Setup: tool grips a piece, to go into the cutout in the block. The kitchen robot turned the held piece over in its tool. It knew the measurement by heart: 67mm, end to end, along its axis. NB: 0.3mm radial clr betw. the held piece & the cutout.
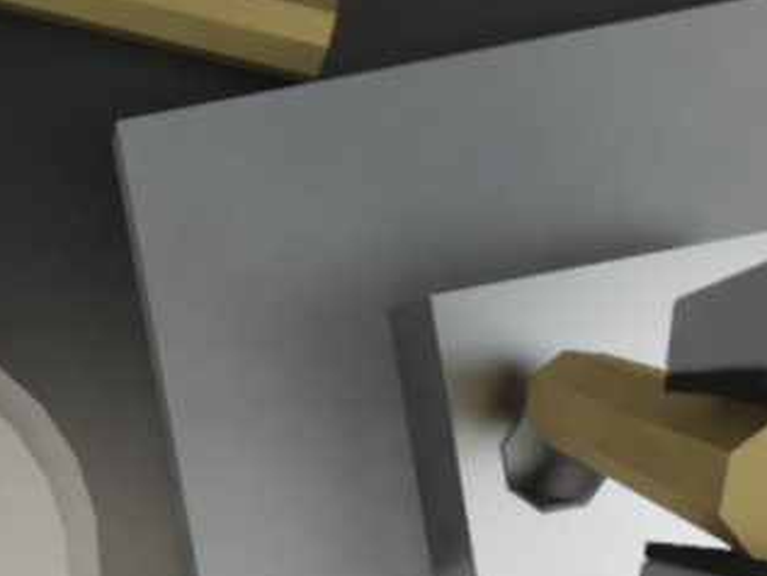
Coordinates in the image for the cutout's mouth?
[556, 457]

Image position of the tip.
[577, 399]

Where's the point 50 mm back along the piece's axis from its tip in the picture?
[724, 459]

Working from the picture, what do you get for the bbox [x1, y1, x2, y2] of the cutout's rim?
[506, 408, 606, 507]

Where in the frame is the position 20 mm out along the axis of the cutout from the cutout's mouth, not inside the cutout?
[618, 463]

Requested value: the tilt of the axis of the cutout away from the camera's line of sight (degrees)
19°

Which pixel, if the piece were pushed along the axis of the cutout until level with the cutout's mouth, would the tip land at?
[552, 399]

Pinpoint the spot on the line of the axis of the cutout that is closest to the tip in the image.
[580, 460]

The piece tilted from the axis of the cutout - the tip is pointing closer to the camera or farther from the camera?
Farther

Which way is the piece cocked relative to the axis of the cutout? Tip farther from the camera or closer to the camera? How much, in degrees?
Farther, 5°

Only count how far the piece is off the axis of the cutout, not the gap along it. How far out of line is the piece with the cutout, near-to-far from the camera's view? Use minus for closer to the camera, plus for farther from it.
-1.0 mm

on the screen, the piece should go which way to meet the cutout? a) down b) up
a

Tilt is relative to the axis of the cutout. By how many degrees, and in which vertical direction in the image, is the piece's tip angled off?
7° up
